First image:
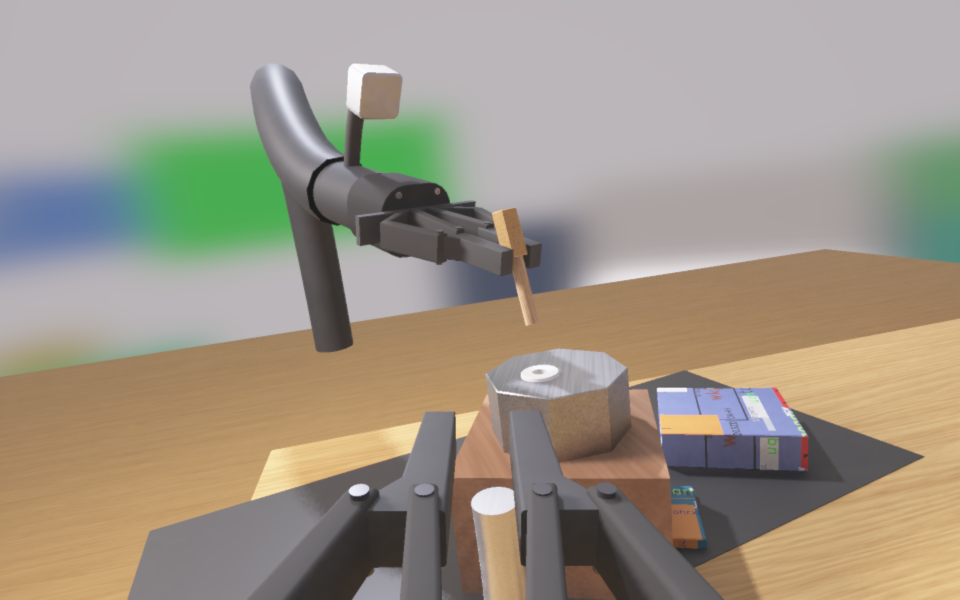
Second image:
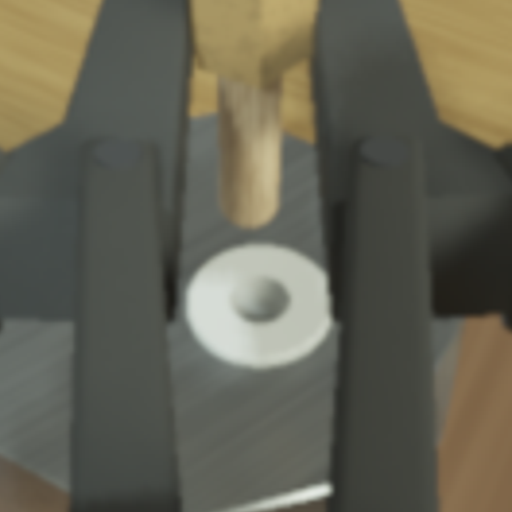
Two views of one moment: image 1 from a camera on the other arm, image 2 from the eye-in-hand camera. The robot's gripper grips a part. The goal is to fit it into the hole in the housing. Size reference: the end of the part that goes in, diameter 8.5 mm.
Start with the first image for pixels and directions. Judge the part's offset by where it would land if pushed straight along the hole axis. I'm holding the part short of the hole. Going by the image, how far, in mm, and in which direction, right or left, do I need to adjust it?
1.6 mm, right
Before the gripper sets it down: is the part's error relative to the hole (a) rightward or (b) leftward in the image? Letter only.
b
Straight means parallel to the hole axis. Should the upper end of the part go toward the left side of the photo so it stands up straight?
No
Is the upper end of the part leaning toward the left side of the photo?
Yes
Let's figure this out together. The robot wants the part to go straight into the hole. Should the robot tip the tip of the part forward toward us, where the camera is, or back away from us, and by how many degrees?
Back away from us, 8 degrees.
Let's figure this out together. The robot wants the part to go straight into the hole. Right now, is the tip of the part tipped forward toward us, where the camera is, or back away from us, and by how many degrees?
Forward toward us, 8 degrees.
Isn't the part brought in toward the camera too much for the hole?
No
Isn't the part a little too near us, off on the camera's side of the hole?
No
